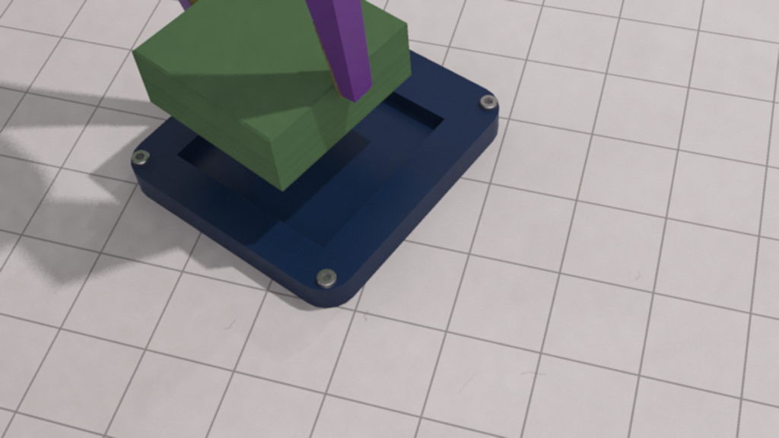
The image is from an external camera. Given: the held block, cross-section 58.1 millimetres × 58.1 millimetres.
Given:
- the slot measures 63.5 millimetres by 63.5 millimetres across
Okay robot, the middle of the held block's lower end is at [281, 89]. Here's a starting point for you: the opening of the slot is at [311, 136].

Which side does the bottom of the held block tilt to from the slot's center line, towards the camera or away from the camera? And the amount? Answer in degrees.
0.8° towards
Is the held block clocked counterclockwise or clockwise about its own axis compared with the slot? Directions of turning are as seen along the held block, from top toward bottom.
Clockwise
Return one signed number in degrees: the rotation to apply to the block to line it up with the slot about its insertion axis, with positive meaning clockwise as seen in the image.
-3.0
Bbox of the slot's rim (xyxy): [176, 41, 444, 247]
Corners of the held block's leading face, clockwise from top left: [154, 102], [279, 2], [408, 76], [282, 190]
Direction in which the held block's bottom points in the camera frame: [0.07, 0.58, 0.81]
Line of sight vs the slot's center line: 40.5°
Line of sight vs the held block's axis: 44.2°
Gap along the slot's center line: 23.5 mm
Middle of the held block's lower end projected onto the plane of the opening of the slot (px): [291, 137]
